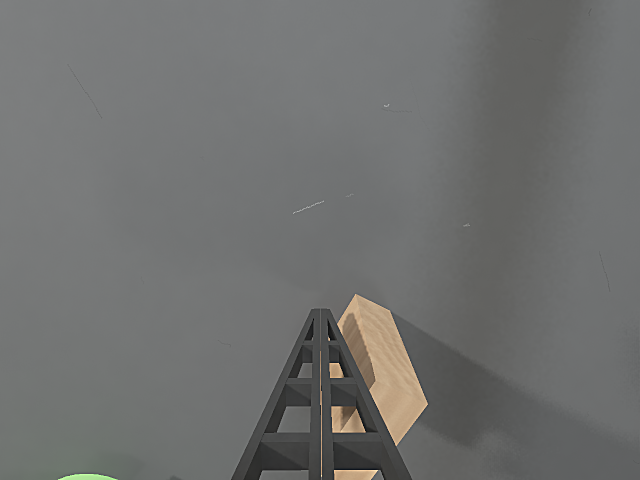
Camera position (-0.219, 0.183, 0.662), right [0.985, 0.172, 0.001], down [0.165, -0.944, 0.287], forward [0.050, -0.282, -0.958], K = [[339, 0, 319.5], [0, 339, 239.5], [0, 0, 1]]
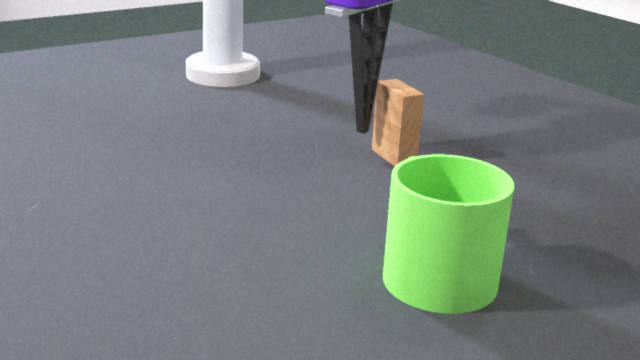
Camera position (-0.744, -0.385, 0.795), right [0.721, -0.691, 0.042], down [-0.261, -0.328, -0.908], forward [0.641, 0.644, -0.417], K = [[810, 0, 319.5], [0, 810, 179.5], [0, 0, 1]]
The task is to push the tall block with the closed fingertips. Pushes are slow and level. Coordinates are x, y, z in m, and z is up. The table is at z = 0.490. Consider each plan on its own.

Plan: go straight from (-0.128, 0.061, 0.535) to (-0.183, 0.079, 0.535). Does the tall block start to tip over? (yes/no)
yes

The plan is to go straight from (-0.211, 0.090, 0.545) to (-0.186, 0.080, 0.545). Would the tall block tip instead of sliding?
Yes
